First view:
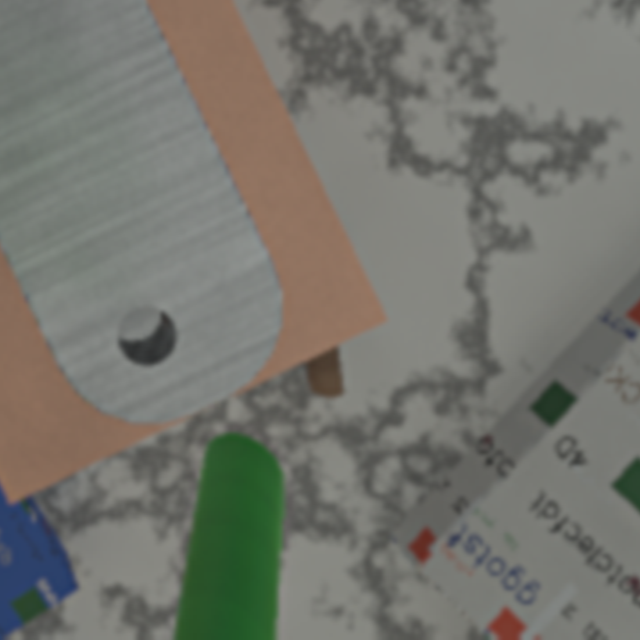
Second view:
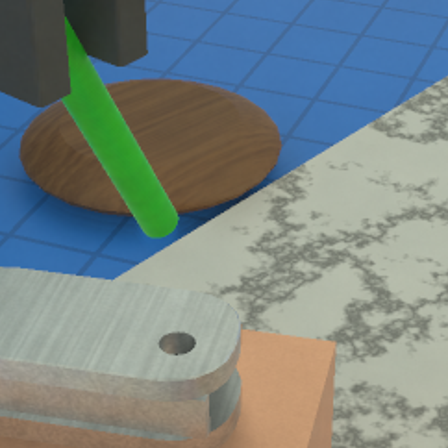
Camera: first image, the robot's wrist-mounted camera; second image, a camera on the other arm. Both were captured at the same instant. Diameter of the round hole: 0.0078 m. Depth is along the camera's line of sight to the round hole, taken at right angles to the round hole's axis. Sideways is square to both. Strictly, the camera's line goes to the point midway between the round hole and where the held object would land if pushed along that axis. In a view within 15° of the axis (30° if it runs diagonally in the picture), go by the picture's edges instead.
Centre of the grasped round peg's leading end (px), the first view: (243, 471)
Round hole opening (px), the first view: (147, 336)
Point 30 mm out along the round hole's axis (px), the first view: (248, 508)
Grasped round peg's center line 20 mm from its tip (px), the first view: (225, 633)
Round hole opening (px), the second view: (177, 343)
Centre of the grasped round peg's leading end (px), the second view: (160, 221)
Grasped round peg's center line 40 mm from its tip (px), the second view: (85, 97)
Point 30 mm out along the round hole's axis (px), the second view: (171, 222)
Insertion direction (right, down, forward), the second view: [-0.02, 0.82, 0.58]
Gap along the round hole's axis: 0.029 m
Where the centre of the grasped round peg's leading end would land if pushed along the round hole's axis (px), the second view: (166, 338)
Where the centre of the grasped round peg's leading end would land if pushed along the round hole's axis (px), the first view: (145, 312)

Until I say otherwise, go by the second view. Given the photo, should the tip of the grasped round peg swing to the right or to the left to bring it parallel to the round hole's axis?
Left

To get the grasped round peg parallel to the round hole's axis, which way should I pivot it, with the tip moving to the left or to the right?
Left

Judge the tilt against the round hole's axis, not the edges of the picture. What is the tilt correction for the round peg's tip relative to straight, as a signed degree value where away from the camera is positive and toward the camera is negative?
-22°

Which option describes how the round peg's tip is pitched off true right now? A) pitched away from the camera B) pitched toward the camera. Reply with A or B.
A

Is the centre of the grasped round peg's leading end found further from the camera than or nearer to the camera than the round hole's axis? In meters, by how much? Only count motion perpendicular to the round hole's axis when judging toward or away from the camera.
Further, 0.002 m

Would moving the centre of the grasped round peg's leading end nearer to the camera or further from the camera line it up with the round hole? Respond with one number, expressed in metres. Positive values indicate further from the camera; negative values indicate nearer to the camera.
-0.002

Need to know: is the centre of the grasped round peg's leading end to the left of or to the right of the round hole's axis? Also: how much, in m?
Left, 0.002 m

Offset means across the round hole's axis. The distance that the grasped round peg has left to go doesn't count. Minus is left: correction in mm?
2 mm
